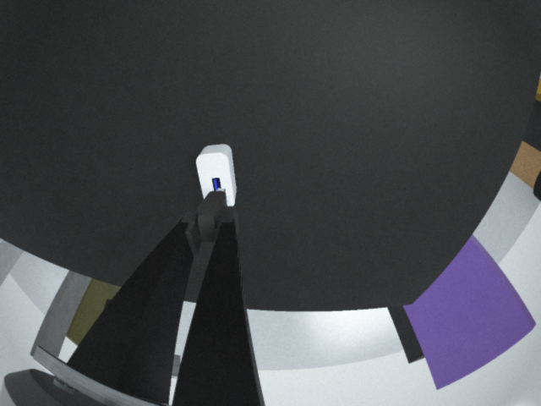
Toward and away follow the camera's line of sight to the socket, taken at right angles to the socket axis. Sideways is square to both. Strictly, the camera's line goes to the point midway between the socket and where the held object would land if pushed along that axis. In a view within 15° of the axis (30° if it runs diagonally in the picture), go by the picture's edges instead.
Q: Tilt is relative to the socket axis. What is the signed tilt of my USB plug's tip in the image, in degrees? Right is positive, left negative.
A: 6°

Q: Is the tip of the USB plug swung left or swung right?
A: It's swung right.

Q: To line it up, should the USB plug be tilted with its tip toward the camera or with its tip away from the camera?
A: Tilt it 9° with its tip toward the camera.

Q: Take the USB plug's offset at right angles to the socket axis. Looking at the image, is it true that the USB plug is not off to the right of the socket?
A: No

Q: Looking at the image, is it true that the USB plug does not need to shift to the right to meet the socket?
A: Yes
